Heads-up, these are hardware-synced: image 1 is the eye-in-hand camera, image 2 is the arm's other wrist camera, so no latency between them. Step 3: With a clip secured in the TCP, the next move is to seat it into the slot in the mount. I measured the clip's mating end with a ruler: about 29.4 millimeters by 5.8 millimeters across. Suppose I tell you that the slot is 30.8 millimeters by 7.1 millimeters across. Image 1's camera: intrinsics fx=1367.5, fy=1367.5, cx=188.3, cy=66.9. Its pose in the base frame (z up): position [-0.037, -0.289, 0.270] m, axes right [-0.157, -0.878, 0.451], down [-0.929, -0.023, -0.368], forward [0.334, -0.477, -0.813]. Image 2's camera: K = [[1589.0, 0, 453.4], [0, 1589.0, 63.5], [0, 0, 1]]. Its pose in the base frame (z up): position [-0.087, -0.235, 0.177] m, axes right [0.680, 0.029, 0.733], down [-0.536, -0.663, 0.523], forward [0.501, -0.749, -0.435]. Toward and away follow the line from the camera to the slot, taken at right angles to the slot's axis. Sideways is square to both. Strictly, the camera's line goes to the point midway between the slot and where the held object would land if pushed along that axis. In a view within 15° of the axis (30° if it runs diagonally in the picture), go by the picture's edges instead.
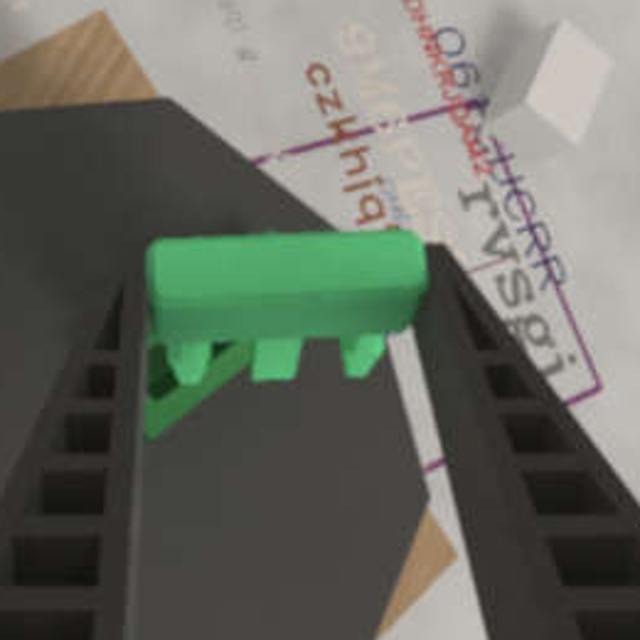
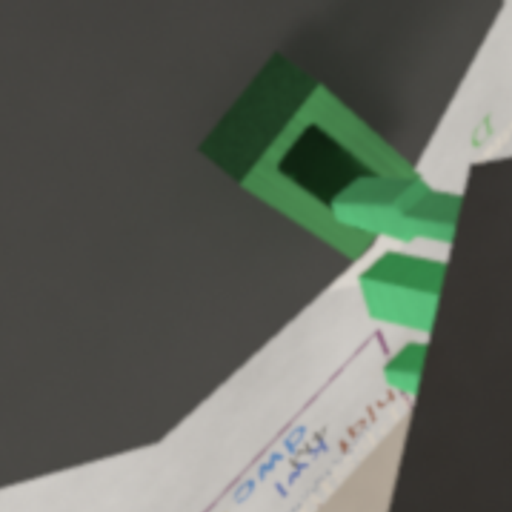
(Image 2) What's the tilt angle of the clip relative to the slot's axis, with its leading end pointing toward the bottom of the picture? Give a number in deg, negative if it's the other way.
+20

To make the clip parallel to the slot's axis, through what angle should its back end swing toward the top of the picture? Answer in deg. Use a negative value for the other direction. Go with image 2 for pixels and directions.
-20

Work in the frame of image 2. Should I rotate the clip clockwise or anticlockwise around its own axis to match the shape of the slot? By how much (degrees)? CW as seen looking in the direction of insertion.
anticlockwise, 36 degrees

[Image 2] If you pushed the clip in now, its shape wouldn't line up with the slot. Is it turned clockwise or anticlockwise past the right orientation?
It's turned clockwise past it.

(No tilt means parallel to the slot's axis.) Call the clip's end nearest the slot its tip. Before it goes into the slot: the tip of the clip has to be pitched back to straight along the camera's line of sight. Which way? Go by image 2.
Toward the lens

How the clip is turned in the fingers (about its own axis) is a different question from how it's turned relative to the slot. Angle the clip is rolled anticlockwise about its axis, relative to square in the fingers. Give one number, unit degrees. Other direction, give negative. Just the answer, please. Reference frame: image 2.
+3

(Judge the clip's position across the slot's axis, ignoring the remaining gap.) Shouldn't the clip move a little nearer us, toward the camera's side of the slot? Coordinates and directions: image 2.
No

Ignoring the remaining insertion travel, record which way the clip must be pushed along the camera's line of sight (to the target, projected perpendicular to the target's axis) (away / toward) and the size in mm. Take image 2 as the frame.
Away, 3.0 mm

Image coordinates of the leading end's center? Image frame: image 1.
(271, 360)

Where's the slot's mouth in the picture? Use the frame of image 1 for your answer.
(215, 328)

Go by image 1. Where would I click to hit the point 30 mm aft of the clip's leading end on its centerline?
(283, 283)

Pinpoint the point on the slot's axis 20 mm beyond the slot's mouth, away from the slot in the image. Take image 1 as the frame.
(281, 298)

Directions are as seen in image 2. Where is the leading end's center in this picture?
(375, 283)

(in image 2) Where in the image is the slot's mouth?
(339, 180)

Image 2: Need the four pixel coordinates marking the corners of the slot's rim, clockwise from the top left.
(311, 119), (397, 190), (364, 233), (273, 168)

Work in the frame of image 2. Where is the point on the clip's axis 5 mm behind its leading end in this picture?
(408, 290)

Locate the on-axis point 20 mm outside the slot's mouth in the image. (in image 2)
(458, 274)

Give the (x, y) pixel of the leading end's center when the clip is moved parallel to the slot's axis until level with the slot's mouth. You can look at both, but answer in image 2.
(295, 217)

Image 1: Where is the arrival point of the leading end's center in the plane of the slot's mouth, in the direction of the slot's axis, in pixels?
(225, 378)
